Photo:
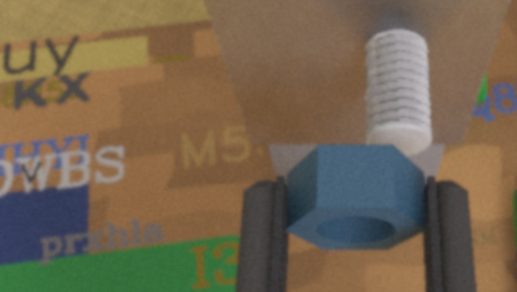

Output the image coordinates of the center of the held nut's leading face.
(355, 171)
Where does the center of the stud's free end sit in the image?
(398, 142)
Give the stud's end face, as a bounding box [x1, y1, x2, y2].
[366, 126, 431, 157]
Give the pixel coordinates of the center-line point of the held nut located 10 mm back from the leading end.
(355, 229)
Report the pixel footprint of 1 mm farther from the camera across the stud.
2.7
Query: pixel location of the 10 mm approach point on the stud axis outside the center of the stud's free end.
(400, 194)
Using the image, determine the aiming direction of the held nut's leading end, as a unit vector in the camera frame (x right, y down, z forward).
[0.00, -0.93, 0.37]
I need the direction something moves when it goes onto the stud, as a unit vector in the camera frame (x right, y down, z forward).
[0.00, -0.93, 0.37]
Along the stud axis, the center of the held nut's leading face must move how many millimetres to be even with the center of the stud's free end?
9 mm
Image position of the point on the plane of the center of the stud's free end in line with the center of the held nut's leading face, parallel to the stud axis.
(355, 124)
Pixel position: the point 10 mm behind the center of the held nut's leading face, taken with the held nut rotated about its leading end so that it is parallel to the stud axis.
(355, 229)
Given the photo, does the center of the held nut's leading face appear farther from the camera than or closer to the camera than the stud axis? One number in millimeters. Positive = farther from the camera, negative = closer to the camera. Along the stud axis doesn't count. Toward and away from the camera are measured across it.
-7
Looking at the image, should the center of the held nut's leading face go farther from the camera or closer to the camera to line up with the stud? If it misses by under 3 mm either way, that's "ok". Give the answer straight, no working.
Farther
